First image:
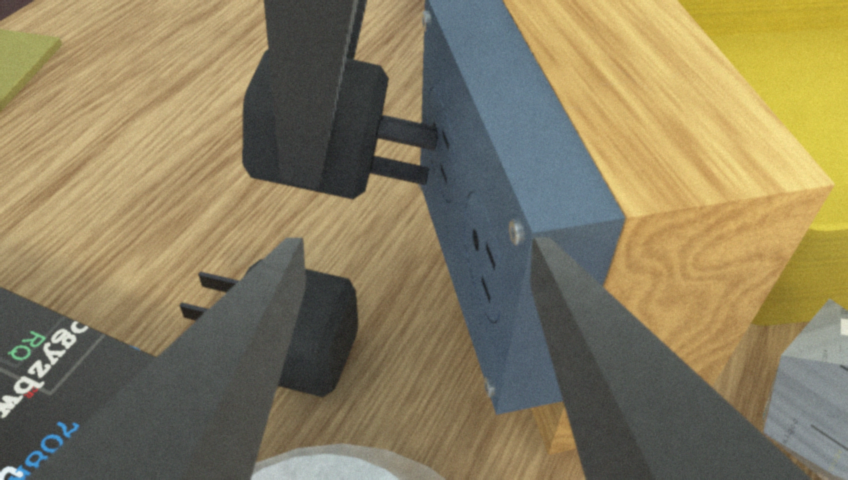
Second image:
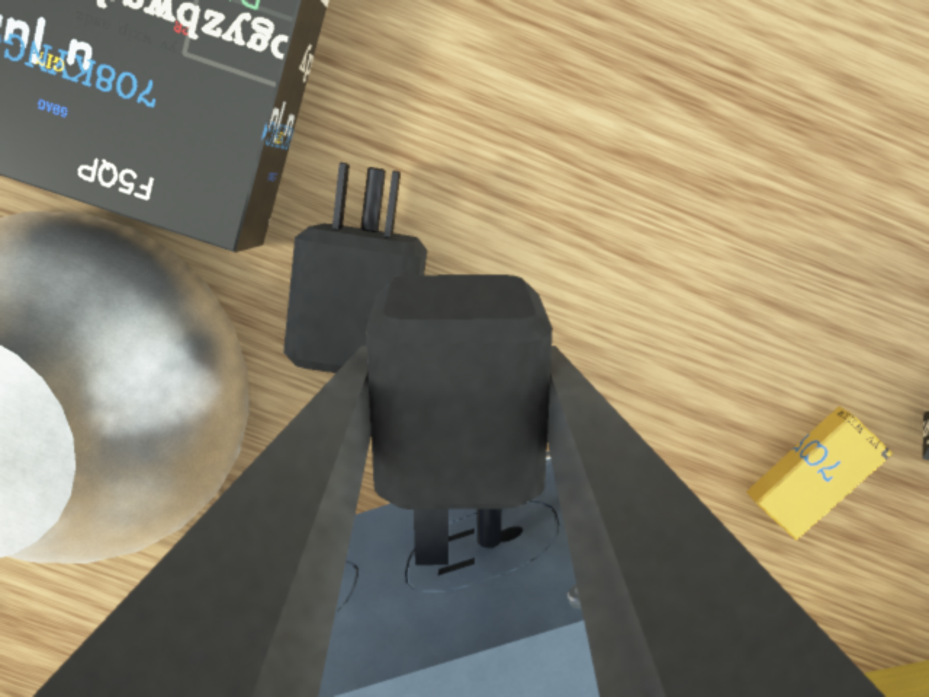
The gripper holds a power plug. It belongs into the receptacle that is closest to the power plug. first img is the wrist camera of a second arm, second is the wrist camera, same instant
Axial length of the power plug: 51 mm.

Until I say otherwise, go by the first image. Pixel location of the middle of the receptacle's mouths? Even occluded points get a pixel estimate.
(440, 145)
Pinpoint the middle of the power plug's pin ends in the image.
(434, 147)
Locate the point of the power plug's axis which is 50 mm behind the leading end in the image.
(256, 109)
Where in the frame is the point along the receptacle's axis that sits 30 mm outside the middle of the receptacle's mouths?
(335, 159)
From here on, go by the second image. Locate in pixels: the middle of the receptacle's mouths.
(481, 543)
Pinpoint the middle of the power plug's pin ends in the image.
(458, 542)
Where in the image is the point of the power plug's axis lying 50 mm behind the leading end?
(458, 298)
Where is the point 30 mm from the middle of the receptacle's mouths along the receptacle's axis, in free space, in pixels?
(429, 406)
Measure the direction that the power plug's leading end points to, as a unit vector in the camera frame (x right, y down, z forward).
[0.00, 0.93, 0.36]
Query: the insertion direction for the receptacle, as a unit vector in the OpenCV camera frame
[0.34, 0.92, 0.19]
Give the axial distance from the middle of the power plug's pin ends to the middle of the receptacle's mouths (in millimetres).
2.8 mm
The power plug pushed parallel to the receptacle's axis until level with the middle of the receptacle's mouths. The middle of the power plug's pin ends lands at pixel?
(463, 555)
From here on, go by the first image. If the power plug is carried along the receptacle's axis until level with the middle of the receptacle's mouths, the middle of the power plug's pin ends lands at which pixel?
(443, 146)
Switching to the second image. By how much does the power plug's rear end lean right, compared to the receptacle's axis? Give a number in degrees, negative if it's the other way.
18
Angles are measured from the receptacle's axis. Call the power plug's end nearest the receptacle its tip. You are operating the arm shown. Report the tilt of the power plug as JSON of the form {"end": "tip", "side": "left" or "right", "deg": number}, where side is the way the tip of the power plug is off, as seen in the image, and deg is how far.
{"end": "tip", "side": "left", "deg": 18}
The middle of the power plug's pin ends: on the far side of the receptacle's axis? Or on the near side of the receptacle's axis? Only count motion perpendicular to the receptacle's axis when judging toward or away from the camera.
near side
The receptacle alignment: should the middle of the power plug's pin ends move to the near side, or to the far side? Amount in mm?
far side, 2.1 mm
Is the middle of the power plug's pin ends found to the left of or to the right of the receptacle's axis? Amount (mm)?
left, 4.1 mm
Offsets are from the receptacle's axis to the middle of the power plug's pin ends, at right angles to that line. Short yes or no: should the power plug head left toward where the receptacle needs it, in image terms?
No
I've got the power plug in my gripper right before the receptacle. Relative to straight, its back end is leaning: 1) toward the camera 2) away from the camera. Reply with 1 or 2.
1
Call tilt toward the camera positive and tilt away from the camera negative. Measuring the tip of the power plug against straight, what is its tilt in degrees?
-13°
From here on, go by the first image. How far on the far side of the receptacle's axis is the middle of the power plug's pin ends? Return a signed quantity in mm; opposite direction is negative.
-4.6
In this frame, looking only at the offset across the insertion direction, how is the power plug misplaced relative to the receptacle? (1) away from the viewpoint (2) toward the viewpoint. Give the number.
2
